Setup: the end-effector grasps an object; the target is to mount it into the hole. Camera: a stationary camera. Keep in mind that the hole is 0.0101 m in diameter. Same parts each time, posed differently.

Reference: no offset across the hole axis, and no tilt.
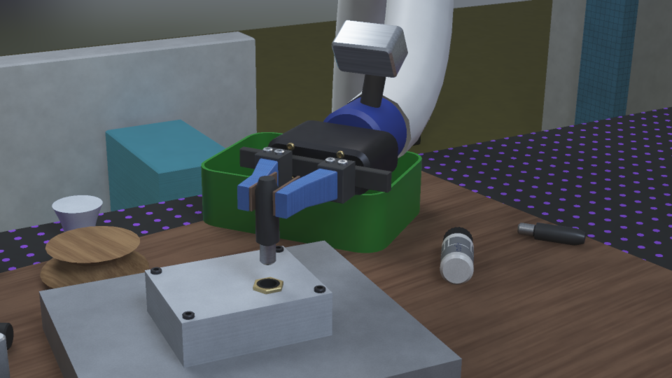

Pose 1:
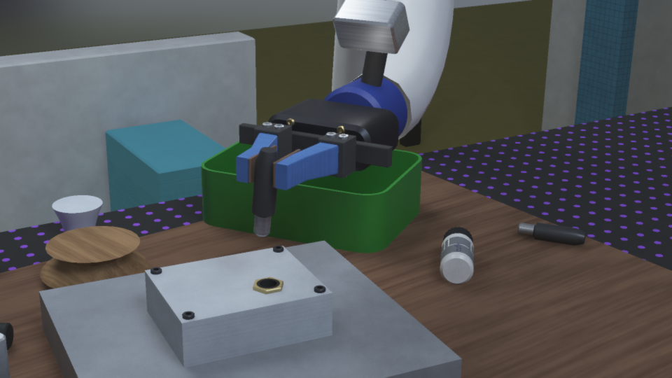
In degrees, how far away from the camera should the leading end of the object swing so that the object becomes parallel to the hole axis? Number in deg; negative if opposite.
-3
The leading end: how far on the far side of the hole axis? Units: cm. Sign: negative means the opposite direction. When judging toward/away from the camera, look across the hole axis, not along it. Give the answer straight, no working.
+0.21
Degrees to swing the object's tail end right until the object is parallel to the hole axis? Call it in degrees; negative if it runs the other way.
-5
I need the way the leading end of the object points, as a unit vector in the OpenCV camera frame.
[-0.10, 0.91, 0.39]
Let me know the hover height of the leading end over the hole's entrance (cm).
3.03

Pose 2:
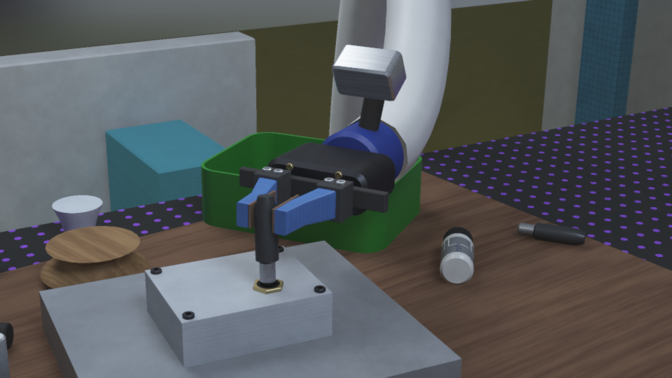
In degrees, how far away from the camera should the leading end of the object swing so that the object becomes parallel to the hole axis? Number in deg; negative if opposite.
+8
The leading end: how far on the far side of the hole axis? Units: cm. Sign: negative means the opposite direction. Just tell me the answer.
-0.02
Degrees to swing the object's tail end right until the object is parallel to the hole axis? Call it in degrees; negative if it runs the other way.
+1
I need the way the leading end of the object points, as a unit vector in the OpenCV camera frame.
[0.01, 0.98, 0.22]
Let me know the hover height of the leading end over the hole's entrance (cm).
0.06

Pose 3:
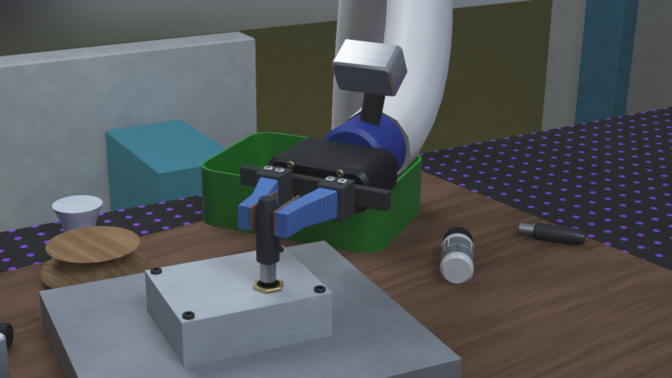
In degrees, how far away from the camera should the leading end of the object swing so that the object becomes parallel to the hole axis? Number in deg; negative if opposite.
0
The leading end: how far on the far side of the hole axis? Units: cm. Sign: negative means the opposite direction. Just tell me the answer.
+0.03
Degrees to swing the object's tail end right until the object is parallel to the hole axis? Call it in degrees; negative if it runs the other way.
0
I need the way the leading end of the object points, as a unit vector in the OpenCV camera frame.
[-0.01, 0.94, 0.35]
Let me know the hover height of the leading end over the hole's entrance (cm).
0.11

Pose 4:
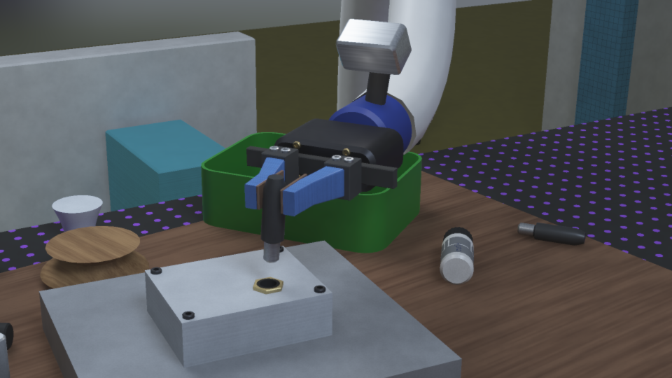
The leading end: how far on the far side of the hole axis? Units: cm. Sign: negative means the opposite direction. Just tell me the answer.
+0.55
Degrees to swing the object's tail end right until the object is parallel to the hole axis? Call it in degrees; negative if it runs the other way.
-4
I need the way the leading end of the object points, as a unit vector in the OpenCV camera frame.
[-0.07, 0.93, 0.35]
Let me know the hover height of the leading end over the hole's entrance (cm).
1.20

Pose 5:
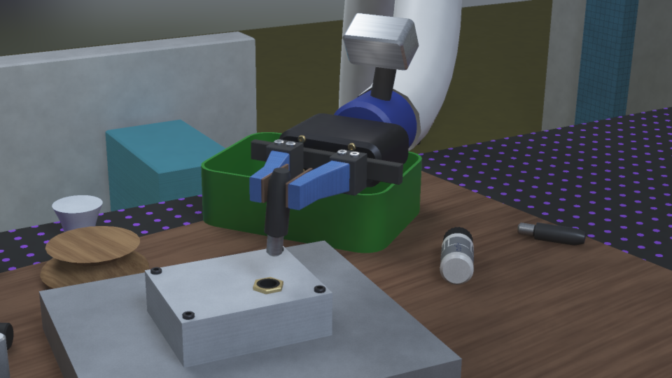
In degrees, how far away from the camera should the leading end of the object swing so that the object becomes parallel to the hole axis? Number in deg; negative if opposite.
-1
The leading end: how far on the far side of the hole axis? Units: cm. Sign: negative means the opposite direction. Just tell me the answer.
+0.33
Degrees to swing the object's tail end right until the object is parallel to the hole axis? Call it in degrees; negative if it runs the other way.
-5
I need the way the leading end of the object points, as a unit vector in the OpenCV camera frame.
[-0.10, 0.93, 0.36]
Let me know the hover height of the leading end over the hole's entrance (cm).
1.71

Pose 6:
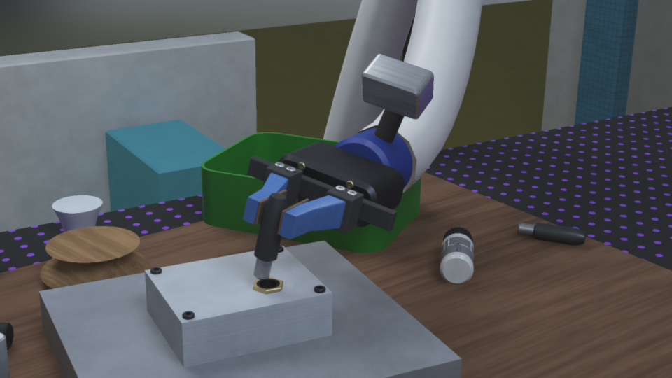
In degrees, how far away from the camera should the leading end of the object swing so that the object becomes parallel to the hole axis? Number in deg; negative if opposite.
-1
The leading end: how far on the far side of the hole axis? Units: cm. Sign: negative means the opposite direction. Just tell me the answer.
+0.04
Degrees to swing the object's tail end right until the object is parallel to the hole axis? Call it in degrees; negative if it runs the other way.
-12
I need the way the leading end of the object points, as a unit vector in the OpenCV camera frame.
[-0.21, 0.91, 0.35]
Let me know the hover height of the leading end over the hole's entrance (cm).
0.38
